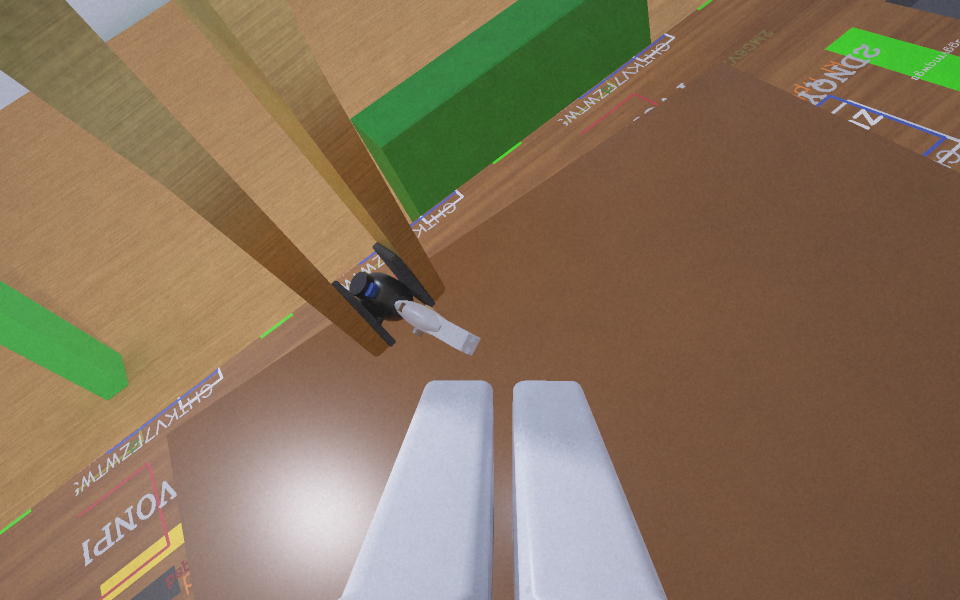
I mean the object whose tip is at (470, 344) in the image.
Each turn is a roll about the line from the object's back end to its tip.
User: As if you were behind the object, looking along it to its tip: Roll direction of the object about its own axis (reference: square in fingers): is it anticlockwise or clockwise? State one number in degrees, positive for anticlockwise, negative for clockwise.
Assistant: -18.1
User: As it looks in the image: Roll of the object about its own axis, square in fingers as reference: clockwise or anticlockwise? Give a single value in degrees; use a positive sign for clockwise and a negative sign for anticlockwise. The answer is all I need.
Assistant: -18.1
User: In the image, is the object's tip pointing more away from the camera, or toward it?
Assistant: toward
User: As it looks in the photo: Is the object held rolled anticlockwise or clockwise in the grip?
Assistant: anticlockwise
